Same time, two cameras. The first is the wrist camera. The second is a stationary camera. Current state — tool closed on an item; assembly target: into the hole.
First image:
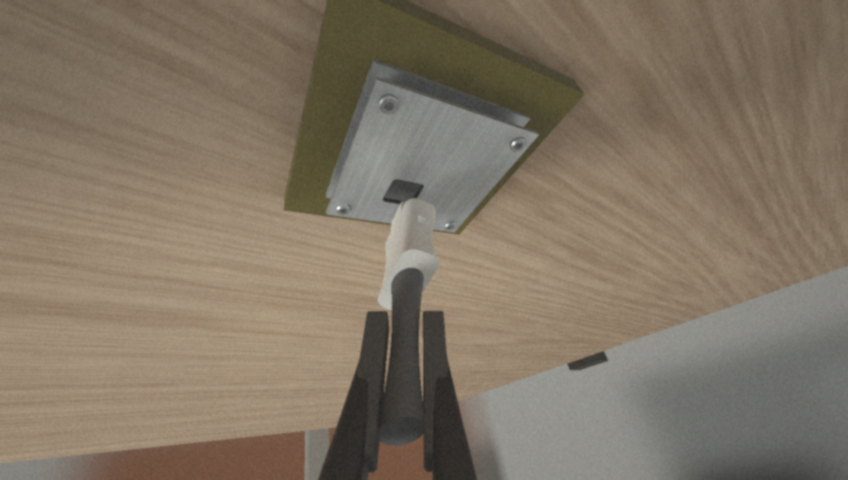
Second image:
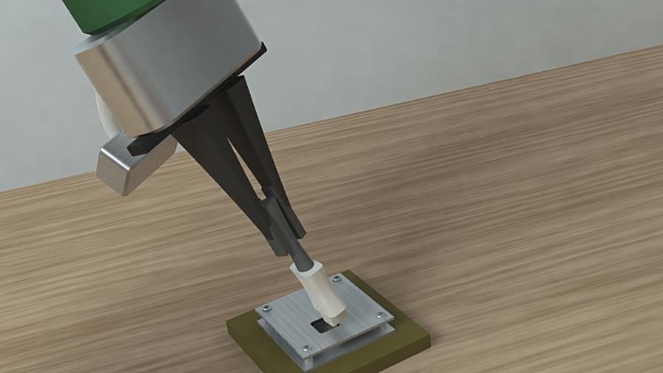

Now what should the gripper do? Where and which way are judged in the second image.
Tilt the item's tail end 21 degrees to the right and 5 degrees nearer to the camera, pivoting on its tip. Move the item 7.5 mm to the left and 3.7 mm further from the camera. Then slide it straight in.

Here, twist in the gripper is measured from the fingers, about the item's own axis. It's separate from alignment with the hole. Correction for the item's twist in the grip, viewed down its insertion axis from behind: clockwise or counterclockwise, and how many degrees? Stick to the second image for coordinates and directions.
Counterclockwise 25°

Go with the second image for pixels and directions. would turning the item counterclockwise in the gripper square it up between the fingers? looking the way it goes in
yes
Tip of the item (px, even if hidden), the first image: [410, 216]
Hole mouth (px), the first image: [403, 193]
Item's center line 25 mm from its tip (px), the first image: [408, 256]
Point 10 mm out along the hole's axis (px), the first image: [406, 213]
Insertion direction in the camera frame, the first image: [-0.17, -0.82, 0.54]
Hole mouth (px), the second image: [324, 324]
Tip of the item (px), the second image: [337, 318]
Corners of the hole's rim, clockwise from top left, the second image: [310, 323], [328, 315], [339, 325], [321, 333]
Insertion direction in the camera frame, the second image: [0.10, 0.88, 0.46]
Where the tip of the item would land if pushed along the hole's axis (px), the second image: [338, 326]
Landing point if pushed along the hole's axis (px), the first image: [408, 205]
